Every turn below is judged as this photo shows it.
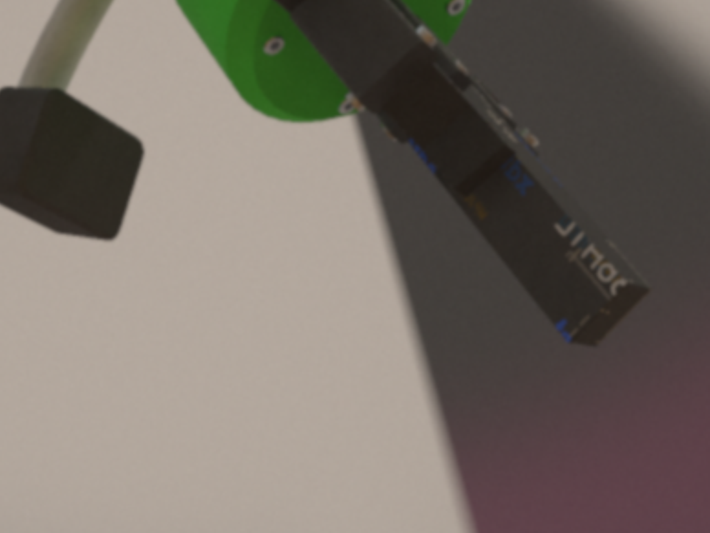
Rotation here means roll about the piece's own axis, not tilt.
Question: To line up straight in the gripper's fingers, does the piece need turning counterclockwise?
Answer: No

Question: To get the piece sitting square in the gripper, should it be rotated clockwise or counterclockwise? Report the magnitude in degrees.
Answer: 16.0 deg clockwise
